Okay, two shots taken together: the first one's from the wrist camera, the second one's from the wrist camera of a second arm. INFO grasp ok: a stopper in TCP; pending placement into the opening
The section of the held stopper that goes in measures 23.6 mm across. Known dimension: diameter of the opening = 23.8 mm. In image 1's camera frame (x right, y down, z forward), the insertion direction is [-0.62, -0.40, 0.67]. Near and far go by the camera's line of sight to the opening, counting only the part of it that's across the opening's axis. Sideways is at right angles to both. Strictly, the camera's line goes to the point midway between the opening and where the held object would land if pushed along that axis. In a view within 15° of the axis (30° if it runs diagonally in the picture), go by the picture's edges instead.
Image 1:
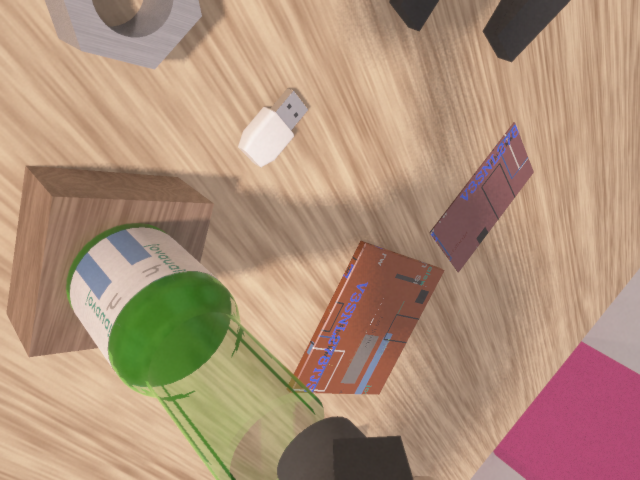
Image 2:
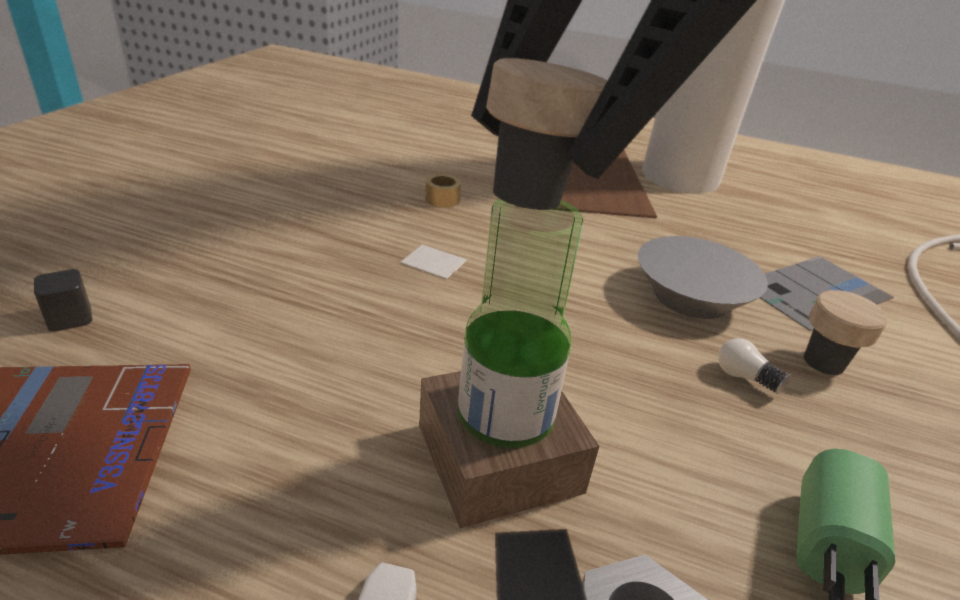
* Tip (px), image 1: (317, 452)
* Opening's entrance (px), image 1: (275, 445)
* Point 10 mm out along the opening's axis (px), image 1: (301, 475)
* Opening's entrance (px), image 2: (537, 213)
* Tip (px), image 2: (526, 196)
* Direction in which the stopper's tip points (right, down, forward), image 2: [-0.17, 0.86, 0.48]
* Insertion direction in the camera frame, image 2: [-0.09, 0.82, 0.57]
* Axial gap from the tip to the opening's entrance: 7.5 mm
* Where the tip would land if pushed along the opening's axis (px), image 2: (523, 218)
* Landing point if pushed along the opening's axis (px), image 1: (297, 431)
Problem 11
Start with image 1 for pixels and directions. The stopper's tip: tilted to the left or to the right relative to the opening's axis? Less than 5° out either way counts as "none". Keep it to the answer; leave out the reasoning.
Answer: Right
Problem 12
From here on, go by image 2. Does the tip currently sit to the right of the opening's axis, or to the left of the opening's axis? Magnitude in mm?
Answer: Left, 4.1 mm
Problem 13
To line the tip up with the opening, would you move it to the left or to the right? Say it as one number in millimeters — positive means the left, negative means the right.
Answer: -4.1
